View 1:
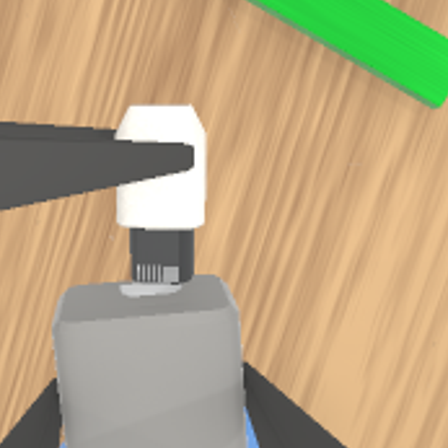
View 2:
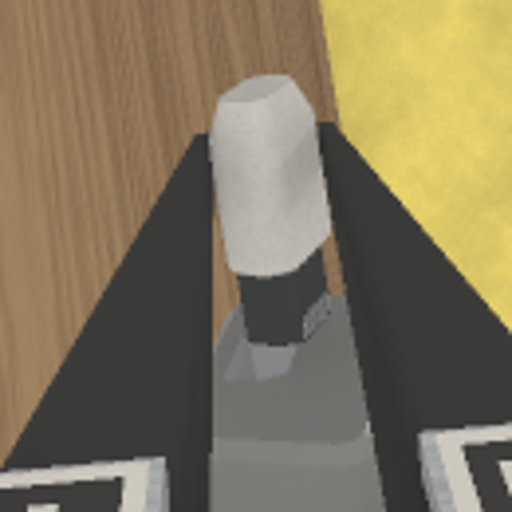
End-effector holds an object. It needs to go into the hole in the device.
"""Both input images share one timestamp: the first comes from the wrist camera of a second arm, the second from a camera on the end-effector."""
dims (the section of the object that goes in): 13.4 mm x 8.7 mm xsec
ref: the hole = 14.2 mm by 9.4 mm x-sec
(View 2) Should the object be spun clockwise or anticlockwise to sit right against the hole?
anticlockwise

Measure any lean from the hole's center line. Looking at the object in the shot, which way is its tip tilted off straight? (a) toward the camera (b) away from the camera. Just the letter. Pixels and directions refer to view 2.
a

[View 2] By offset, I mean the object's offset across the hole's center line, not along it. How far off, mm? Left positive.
-4.9 mm

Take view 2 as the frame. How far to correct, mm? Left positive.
4.9 mm
